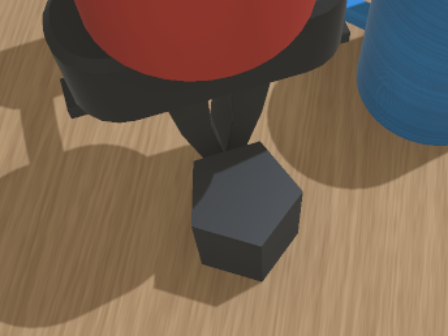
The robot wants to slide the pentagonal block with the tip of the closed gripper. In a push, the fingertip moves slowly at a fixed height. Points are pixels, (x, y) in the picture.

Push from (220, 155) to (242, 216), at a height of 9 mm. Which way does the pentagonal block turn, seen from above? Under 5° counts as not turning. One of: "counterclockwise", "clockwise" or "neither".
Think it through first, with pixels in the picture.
In the picture, it goes mostly down.
The center of mass is at (243, 214). Projected to the push's height, it's at (244, 226).
The push's line passes through the center of mass.
Pushing down, through the center of mass, slides it with almost no turn.
Answer: neither
